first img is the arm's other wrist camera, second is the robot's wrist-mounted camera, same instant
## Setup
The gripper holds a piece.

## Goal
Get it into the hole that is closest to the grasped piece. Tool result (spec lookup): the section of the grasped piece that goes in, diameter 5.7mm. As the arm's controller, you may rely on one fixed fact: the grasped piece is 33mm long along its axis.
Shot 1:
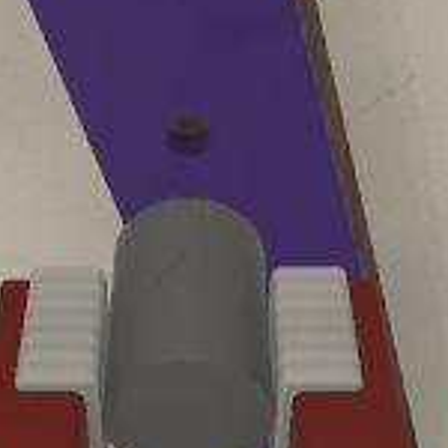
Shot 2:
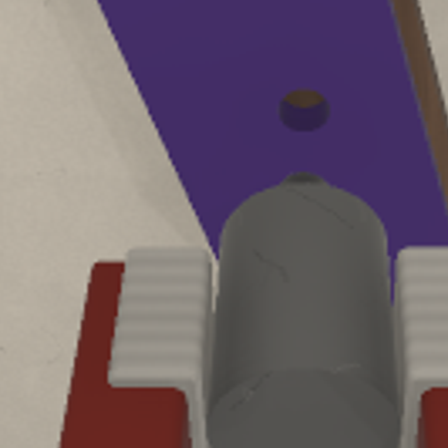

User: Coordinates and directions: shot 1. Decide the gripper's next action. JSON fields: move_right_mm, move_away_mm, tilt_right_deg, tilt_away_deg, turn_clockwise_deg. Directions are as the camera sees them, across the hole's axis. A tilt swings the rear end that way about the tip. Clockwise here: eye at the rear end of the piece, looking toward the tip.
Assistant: {"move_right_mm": -0.1, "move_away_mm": 0.0, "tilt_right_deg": 0, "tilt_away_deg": 0, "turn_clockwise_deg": 0}
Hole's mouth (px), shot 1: (188, 137)
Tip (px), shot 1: (188, 209)
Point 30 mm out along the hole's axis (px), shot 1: (188, 298)
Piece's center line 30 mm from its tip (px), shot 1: (188, 399)
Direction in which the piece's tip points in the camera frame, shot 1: [0.00, -0.70, 0.72]
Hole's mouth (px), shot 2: (304, 110)
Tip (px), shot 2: (303, 192)
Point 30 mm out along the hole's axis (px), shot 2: (304, 293)
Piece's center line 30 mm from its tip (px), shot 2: (303, 409)
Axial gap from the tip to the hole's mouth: 14.6 mm
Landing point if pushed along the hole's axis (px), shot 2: (303, 111)
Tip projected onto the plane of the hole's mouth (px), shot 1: (189, 137)
